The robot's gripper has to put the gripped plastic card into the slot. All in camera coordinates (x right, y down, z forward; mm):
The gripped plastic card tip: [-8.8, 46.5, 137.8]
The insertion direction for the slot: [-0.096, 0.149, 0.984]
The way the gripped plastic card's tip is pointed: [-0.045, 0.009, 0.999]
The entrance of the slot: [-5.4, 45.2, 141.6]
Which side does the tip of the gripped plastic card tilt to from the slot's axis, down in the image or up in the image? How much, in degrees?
Up, 8°
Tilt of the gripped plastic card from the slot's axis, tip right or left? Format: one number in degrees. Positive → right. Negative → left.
3
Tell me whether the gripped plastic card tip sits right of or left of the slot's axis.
Left
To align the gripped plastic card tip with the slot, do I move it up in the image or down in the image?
Up
